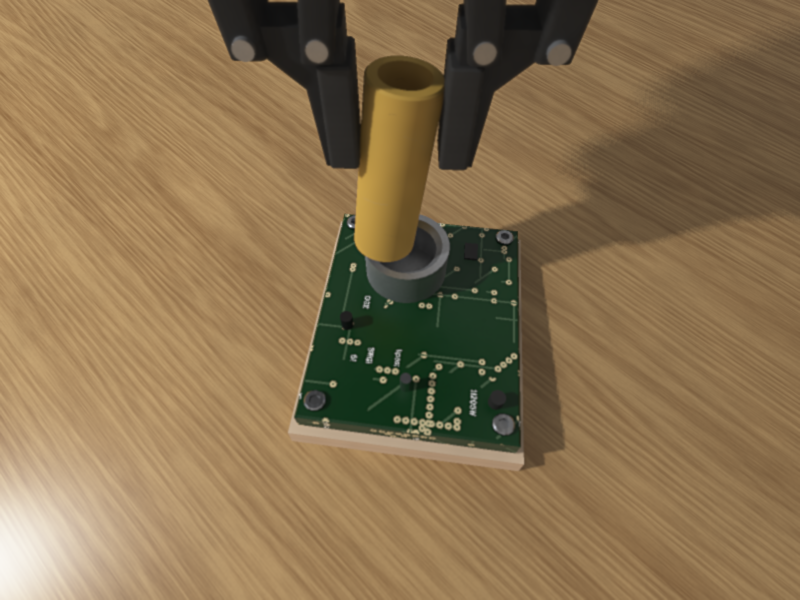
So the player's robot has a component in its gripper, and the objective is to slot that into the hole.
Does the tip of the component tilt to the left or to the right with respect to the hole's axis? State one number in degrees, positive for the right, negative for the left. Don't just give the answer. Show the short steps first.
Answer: Tip at (384, 239)
50 mm back along its center line: (402, 98)
If it were straight, that would be at (381, 107)
The difference has a component of 21.4 px to the right
At about 4.1 px/mm, that's 21.4 / 4.1 = 5.2 mm
Its rear end leans asin(5.2 / 50) = 6° that way, so its tip points to the left
Answer: -6

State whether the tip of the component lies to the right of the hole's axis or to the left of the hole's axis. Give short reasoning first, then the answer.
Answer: Tip at (384, 239), hole at (407, 244)
Gap along the axis ≈ 2.3 mm
Pushed straight in, it lands at (384, 243)
Its miss has a component of 22.8 px to the left
Scale that way ≈ 2.97 px/mm
Offset = 22.8 / 2.97 = 7.7 mm
Answer: left

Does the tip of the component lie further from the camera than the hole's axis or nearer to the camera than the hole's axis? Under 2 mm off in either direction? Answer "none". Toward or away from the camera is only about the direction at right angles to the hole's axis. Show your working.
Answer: Tip at (384, 239), hole at (407, 244)
Gap along the axis ≈ 2.3 mm
Pushed straight in, it lands at (384, 243)
Its miss has a component of 0.4 px further from the camera
Scale that way ≈ 2.33 px/mm
Offset = 0.4 / 2.33 = 0.2 mm
Answer: none

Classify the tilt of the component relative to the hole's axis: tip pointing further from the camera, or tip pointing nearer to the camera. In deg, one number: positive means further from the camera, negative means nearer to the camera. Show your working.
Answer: If it were straight, the component would be seen about 39° from end-on
It's seen about 44° from end-on
Its rear end leans 44 - 39 = 5° further from the camera, so its tip points nearer to the camera
Answer: -5
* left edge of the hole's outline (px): (377, 244)
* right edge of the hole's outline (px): (436, 244)
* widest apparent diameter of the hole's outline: 59 px
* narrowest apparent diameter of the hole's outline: 47 px
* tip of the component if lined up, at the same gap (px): (407, 240)
